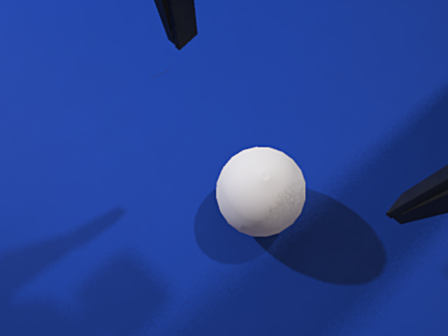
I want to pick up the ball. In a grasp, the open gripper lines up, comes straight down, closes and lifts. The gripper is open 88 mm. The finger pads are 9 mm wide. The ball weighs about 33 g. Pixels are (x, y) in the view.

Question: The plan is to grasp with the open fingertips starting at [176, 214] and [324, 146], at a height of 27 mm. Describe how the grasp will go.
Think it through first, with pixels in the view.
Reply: Way in: clear.
The fingers overlap it by 20 mm from their tips.
Width at the pads: 45 mm
Once gripped, the pads press on it about 15° from head-on.
Weight: about 33 g
Center of mass: [260, 192], 7 mm horizontally from the middle of where it's gripped
The pads can hold that.
Answer: It's held firmly, and lifts cleanly.
